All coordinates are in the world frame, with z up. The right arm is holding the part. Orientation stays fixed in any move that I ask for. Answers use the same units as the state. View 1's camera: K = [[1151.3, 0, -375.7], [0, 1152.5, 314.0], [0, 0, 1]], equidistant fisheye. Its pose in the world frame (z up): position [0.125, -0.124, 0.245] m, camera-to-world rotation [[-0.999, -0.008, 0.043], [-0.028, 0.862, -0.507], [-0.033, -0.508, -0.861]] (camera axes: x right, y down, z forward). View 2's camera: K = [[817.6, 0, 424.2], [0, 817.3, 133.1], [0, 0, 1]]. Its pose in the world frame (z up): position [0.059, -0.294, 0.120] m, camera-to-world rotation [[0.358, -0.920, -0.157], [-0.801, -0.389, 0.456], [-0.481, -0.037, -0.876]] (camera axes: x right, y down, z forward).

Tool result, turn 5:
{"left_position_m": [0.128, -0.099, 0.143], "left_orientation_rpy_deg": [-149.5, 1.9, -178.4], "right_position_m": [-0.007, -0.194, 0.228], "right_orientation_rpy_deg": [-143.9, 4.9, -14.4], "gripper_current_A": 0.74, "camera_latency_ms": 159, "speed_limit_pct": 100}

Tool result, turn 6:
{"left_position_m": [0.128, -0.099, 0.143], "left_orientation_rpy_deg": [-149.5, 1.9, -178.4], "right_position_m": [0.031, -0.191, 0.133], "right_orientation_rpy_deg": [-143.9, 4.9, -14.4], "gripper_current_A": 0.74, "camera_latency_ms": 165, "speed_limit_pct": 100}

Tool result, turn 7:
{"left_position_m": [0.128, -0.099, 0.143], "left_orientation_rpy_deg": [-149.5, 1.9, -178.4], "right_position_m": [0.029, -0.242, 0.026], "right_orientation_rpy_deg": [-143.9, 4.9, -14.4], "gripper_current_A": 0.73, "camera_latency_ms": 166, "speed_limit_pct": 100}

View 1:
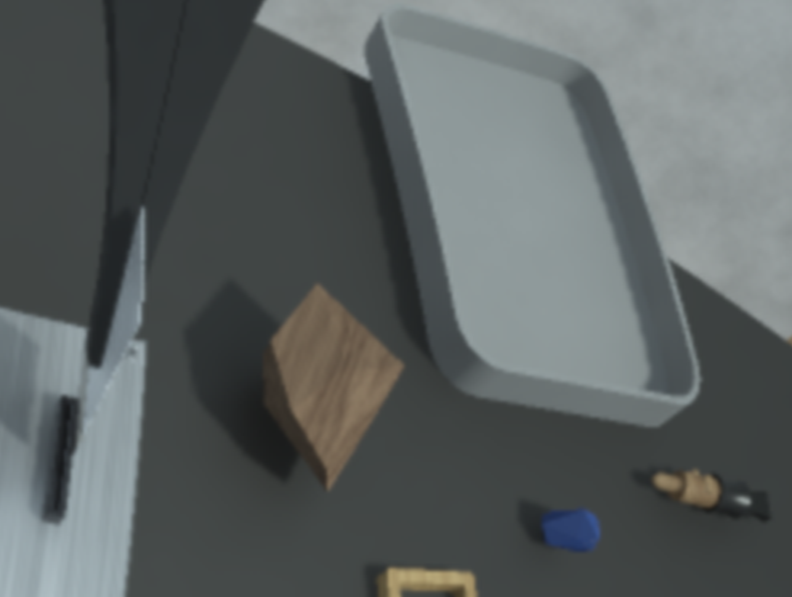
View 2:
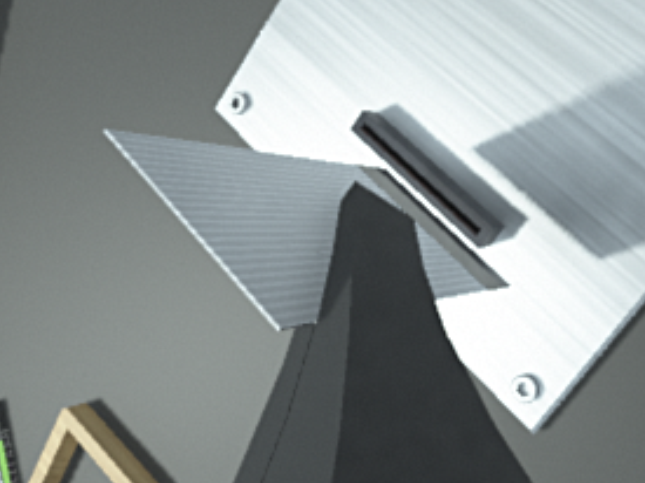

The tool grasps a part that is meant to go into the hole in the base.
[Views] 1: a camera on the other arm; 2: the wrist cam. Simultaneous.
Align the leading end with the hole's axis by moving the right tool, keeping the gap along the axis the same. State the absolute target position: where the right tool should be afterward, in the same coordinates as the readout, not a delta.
[0.032, -0.231, 0.026]
